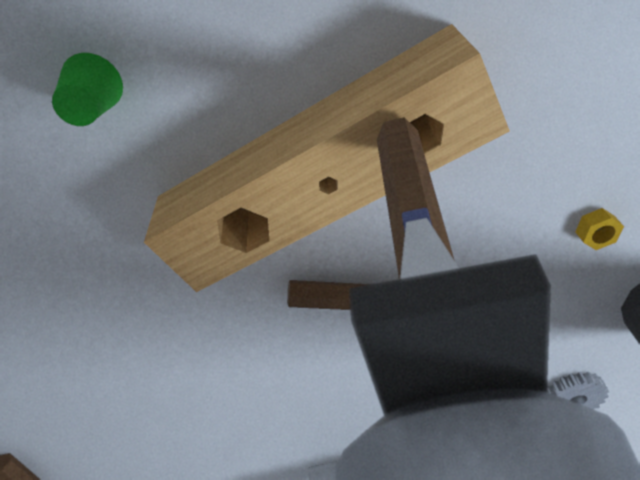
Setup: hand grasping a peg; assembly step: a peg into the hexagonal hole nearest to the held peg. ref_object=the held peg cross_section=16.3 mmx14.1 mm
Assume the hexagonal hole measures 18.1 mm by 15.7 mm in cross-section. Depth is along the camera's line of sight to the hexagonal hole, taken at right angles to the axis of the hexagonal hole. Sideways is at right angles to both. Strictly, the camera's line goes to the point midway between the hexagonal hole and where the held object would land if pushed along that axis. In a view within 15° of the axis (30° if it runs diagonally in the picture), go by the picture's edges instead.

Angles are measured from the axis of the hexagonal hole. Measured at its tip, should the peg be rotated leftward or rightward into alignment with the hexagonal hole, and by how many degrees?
Leftward, 5°
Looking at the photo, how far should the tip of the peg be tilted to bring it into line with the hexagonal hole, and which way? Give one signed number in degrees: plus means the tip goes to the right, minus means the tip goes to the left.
-5°
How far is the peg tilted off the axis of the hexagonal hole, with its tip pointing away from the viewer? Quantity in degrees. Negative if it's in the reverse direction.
-1
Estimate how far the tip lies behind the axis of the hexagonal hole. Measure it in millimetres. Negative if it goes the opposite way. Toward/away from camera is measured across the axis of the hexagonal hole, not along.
-6.7
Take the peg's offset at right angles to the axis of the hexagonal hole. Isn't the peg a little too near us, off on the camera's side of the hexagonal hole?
Yes
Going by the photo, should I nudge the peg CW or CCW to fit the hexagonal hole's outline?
Nudge it 15° CCW.
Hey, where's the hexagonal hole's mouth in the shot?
(422, 135)
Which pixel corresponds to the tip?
(396, 134)
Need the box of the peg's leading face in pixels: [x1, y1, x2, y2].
[378, 118, 415, 150]
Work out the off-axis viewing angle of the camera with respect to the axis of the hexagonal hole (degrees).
30
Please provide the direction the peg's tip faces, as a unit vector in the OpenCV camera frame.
[0.00, -0.66, 0.75]
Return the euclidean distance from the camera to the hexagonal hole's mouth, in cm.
21.6 cm
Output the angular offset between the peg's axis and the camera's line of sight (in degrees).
31
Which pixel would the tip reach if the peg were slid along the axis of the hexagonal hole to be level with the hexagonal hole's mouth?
(395, 131)
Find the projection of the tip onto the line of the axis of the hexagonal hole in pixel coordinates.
(423, 138)
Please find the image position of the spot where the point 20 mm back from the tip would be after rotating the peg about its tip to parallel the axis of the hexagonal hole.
(407, 159)
